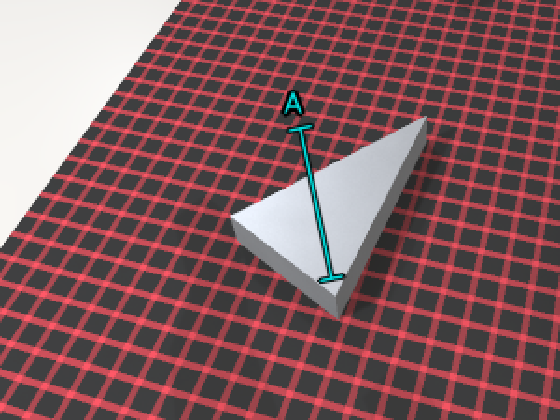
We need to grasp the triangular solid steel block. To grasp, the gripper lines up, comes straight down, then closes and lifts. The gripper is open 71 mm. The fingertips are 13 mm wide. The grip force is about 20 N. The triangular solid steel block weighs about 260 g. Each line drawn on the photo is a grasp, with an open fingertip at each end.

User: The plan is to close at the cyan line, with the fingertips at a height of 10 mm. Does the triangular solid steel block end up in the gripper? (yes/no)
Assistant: no
